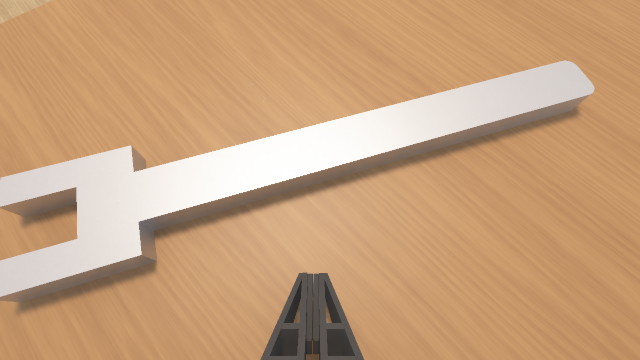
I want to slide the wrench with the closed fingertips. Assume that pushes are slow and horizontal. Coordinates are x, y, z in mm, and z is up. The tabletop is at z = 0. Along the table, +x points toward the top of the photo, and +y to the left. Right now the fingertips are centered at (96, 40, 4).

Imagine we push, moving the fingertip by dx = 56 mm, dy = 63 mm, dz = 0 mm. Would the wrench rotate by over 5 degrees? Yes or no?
Yes
